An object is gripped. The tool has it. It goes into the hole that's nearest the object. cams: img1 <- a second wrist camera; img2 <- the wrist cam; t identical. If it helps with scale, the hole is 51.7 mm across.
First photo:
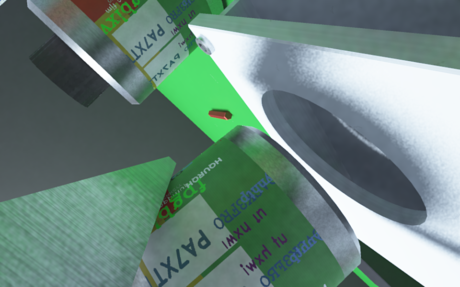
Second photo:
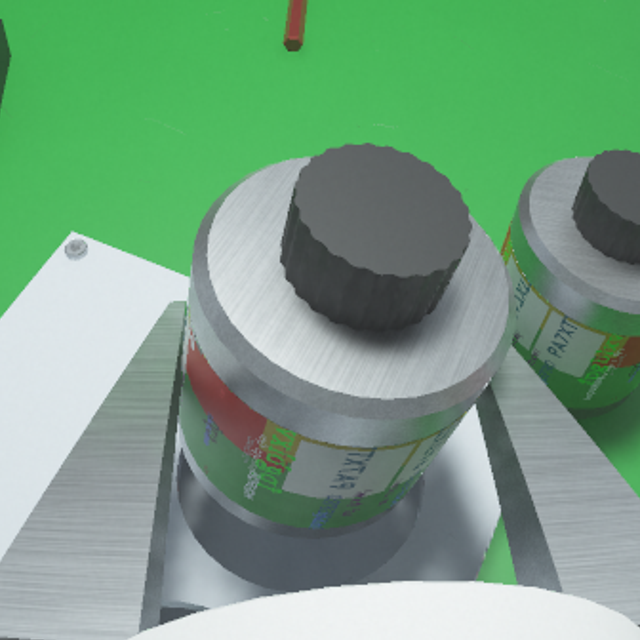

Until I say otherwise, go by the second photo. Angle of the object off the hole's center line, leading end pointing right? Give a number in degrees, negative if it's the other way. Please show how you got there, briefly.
Leading end at (302, 424)
50 mm back along its center line: (364, 260)
If it were straight, that would be at (316, 256)
The difference has a component of 47.8 px right
At about 6.99 px/mm, that's 47.8 / 6.99 = 6.8 mm
Its back end leans asin(6.8 / 50) = 8° that way, so its leading end points left
Final answer: -8
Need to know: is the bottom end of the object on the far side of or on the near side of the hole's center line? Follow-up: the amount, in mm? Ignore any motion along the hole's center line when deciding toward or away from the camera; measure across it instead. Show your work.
The second photo: leading end at (302, 424), hole at (301, 472)
The first photo: leading end at (295, 188), hole at (332, 158)
Let g be the gap along the axis, d the offset away from the second photo's camera, and s the offset to the right in the second photo
s ≈ -0.8 mm
In the second photo it looks 9.5 mm out along the axis: 0.42 g + 0.91 d + 0.01 s = 9.5
In the first photo it looks 13.0 mm out along the axis: 0.96 g + 0.23 d - 0.15 s = 13.0
Solving: g = 12.3 mm, d = 4.8 mm
Final answer: Far side, 4.8 mm
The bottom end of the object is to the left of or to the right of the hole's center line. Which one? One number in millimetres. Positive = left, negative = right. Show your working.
Leading end at (302, 424), hole at (301, 472)
Gap along the axis ≈ 12.2 mm
Pushed straight in, it lands at (299, 451)
Its miss has a component of 3.7 px left
Scale that way ≈ 4.8 px/mm
Offset = 3.7 / 4.8 = 0.8 mm
Final answer: 0.8
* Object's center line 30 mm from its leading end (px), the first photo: (213, 260)
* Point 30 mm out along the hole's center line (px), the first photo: (258, 242)
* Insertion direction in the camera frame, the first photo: [0.68, -0.72, 0.11]
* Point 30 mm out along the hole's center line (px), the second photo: (308, 400)
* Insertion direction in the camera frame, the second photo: [0.00, 0.57, 0.82]
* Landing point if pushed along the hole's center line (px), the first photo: (323, 157)
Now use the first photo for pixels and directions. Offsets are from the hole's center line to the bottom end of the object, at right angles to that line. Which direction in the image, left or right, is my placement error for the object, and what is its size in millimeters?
Left, 2.0 mm
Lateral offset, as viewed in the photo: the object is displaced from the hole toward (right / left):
Left
